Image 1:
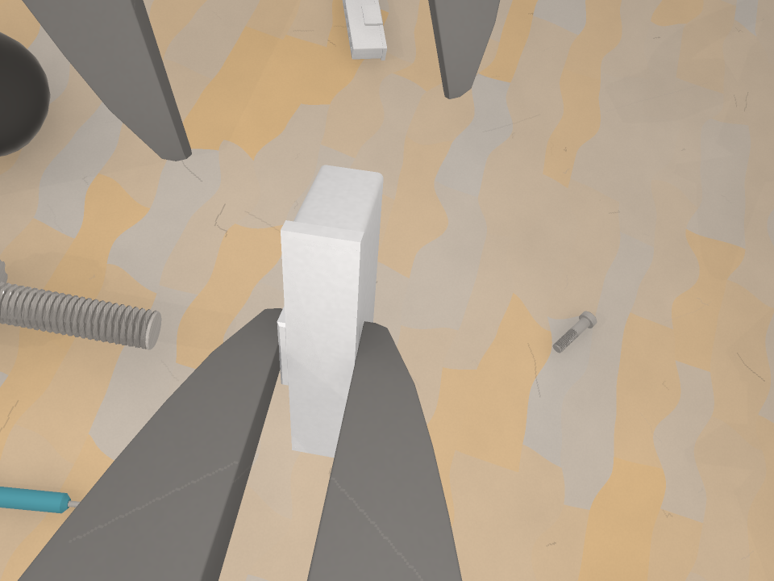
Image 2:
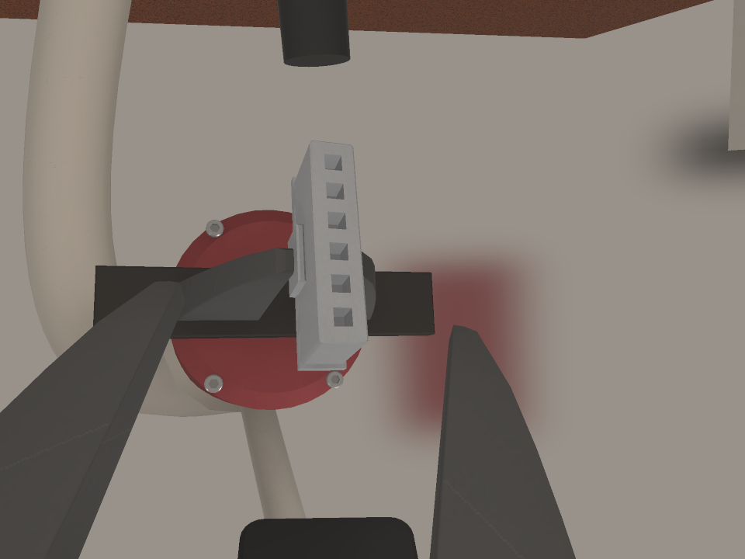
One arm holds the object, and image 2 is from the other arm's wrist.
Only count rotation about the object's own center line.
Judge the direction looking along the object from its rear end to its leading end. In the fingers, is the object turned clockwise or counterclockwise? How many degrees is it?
counterclockwise, 0.8 deg
